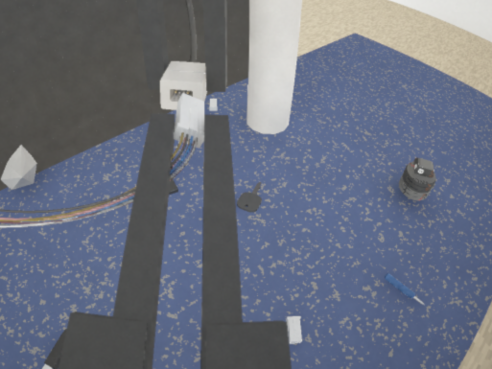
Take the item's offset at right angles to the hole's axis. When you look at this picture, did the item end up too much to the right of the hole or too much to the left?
right
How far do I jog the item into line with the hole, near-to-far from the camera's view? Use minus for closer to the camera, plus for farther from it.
+3.6 mm
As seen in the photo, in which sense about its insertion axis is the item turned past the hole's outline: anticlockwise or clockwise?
clockwise
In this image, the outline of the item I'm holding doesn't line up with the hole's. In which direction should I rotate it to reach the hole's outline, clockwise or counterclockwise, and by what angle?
Counterclockwise, 24.0°.
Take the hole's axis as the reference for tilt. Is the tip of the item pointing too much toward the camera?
Yes
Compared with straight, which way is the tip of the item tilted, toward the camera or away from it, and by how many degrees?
Toward the camera, 2.0°
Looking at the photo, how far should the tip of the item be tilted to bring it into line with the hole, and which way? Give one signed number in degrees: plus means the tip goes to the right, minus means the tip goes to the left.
8.3°
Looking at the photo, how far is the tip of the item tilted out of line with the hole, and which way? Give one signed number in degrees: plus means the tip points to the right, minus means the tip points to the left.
-8.3°
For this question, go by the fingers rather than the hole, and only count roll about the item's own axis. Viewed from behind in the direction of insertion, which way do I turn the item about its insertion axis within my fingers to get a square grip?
Anticlockwise
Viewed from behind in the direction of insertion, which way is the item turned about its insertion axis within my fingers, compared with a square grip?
Clockwise
